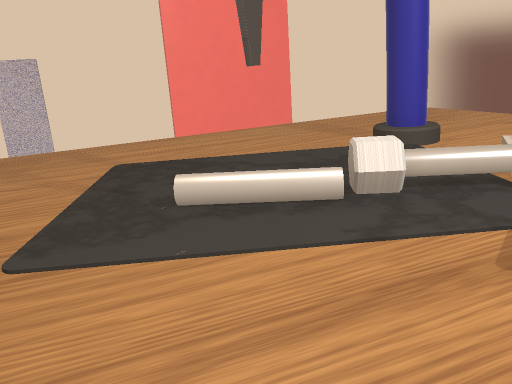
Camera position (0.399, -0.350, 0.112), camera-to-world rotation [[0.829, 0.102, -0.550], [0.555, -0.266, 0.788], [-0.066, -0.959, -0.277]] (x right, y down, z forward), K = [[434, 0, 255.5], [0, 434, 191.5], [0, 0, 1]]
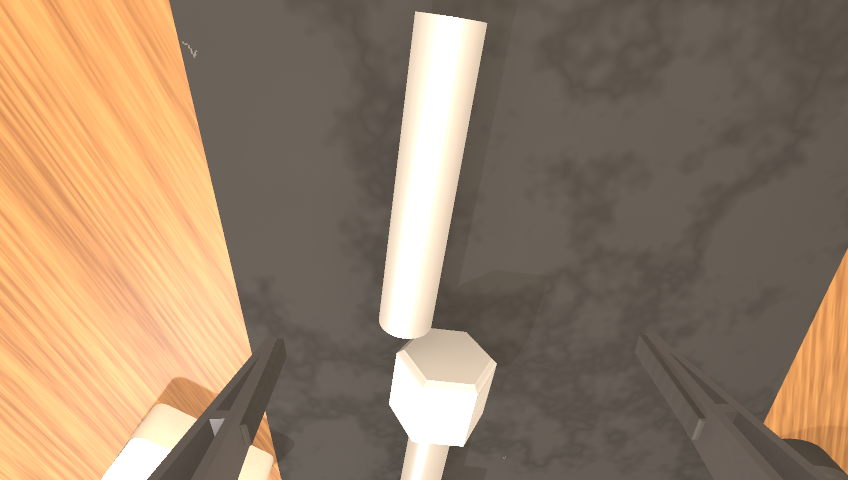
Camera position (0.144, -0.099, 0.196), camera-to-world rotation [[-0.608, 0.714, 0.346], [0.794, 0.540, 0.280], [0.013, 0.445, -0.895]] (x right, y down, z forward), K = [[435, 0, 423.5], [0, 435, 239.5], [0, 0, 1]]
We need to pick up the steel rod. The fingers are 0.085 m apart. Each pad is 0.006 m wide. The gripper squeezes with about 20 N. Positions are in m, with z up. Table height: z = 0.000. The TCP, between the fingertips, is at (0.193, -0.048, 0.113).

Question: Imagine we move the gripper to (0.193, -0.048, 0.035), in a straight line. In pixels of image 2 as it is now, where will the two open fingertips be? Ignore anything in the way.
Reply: (338, 217) and (549, 215)

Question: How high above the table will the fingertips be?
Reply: 0.035 m

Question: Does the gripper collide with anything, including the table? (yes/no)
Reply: no

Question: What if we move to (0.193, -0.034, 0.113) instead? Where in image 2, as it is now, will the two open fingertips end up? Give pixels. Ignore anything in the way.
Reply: (334, 372) and (672, 368)
